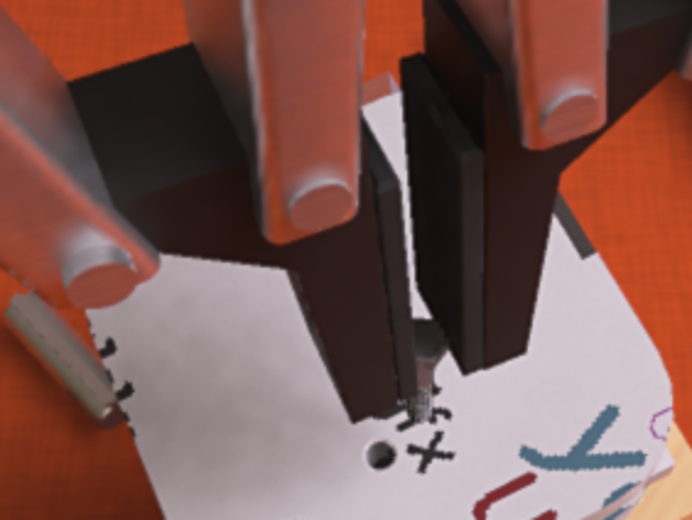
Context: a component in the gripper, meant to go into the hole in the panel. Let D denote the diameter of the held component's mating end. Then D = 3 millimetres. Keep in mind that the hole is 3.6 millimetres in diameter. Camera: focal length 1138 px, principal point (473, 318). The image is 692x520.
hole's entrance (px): (379, 454)
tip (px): (419, 412)
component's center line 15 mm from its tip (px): (421, 361)
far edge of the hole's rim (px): (375, 441)
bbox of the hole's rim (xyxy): [365, 440, 394, 469]
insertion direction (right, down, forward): [0.03, 0.38, 0.92]
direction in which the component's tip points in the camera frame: [-0.06, 0.43, 0.90]
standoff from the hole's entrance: 9.3 mm

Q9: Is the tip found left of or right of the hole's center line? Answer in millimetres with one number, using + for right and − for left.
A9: 6.0

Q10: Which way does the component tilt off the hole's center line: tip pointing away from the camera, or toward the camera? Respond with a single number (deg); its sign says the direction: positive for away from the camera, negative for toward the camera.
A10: -1

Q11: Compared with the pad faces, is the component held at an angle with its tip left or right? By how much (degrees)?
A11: 0 degrees

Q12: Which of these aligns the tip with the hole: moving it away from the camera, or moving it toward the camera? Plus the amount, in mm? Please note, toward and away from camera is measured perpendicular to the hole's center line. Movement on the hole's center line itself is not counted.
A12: 0.5 mm toward
